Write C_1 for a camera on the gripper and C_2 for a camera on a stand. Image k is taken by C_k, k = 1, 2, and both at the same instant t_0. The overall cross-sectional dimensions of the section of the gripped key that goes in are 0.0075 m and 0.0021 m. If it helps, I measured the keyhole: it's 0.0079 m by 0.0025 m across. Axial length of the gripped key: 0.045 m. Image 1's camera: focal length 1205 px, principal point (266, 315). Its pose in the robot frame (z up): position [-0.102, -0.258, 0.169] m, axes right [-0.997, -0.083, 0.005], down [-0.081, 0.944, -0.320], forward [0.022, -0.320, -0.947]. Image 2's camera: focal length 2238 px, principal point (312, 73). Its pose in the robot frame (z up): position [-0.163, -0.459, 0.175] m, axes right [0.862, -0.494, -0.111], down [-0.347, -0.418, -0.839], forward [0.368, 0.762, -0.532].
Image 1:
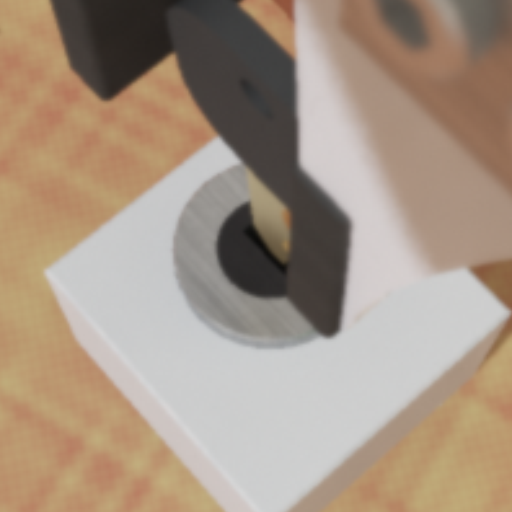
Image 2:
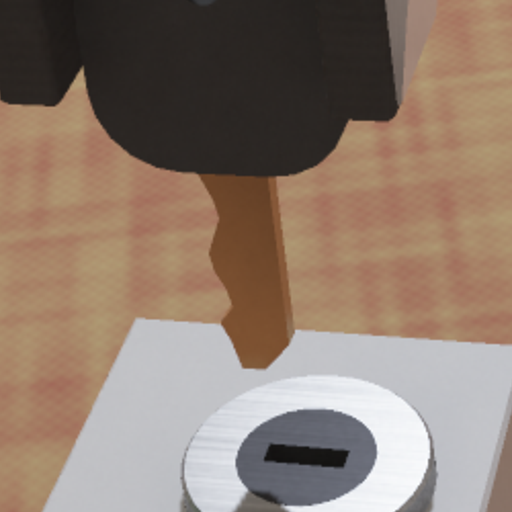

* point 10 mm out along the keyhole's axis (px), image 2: (294, 374)
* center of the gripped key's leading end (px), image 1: (284, 251)
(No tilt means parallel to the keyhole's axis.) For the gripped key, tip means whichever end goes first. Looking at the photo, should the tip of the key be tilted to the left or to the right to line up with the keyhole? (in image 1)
To the left.
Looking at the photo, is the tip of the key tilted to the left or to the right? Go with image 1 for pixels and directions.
To the right.
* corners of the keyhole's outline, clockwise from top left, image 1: (242, 230), (257, 218), (300, 263), (285, 276)
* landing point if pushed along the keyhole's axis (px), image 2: (269, 439)
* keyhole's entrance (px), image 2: (306, 456)
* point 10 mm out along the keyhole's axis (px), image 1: (272, 214)
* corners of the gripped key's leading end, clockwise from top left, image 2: (248, 355), (271, 356), (265, 369), (242, 368)
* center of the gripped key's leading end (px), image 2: (256, 362)
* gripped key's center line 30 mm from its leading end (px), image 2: (219, 82)
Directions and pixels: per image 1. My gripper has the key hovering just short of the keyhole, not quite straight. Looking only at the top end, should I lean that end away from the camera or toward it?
Away from the camera.
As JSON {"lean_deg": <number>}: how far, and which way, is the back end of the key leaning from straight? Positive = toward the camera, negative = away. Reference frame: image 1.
{"lean_deg": 3}
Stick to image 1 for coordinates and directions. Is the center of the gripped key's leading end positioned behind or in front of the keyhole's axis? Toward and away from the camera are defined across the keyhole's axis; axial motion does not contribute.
in front
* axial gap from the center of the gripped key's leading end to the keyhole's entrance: 9.5 mm
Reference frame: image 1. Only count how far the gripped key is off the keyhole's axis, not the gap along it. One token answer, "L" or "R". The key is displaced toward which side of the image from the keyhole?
R
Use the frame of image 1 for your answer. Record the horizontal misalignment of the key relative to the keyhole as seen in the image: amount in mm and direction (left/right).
1.5 mm right
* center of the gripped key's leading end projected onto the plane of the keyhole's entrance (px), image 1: (282, 280)
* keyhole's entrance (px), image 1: (271, 247)
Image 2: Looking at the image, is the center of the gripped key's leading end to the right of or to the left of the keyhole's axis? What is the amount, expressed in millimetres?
left, 3.3 mm
